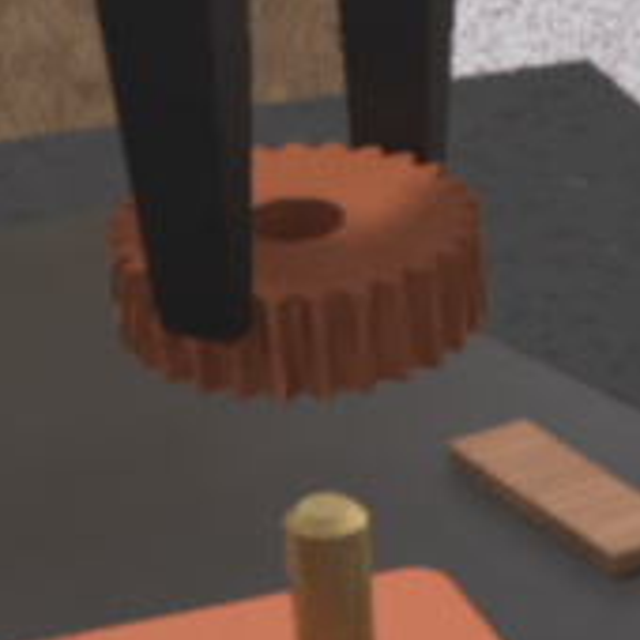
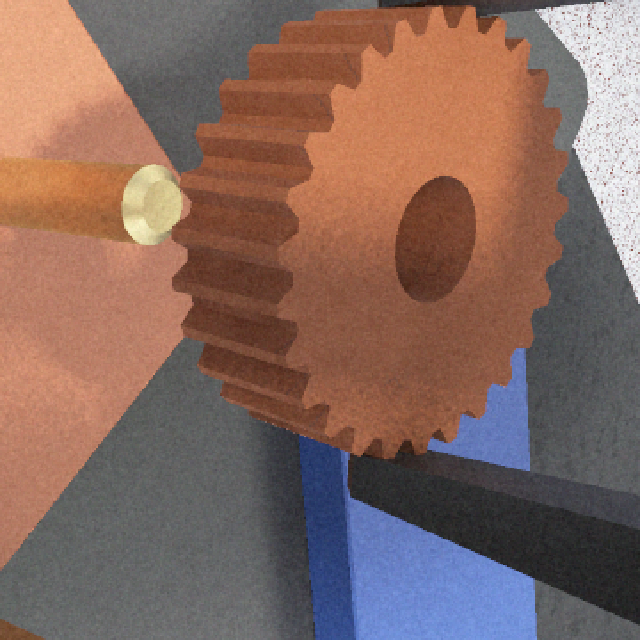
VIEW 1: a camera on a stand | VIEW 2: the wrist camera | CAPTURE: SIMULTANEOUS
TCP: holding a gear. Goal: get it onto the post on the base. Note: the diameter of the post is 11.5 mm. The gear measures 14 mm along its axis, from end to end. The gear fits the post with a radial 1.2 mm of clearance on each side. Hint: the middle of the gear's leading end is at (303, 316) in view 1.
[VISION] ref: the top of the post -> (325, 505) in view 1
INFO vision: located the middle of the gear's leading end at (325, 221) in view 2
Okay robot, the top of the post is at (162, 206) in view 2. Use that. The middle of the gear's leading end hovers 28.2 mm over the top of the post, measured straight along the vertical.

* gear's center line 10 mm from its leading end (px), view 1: (296, 248)
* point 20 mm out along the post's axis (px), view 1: (315, 373)
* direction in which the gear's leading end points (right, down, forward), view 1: [0.00, 0.81, 0.59]
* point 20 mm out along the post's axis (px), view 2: (276, 217)
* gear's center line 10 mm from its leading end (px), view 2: (401, 234)
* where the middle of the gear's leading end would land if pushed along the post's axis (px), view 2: (156, 205)
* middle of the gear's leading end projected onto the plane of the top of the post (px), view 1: (317, 504)

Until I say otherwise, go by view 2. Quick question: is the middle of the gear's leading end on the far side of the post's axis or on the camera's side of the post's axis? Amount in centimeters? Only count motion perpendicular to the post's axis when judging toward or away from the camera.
0.12 cm to the camera's side

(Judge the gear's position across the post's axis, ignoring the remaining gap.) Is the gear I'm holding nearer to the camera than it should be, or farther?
It's nearer than it should be.

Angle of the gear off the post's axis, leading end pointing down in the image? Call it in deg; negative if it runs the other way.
-3.2

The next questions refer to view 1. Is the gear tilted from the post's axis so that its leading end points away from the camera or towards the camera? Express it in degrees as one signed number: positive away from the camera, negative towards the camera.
2.9
